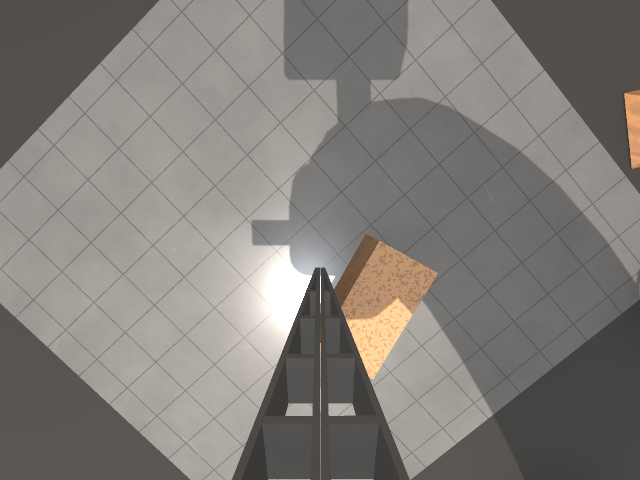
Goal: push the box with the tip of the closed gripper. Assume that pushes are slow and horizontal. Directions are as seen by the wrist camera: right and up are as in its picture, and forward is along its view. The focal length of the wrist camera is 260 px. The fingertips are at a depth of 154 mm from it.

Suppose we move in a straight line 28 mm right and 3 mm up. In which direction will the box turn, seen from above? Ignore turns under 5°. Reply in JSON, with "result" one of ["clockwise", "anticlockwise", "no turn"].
{"result": "clockwise"}

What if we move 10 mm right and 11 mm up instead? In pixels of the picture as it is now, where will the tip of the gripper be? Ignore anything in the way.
(337, 260)
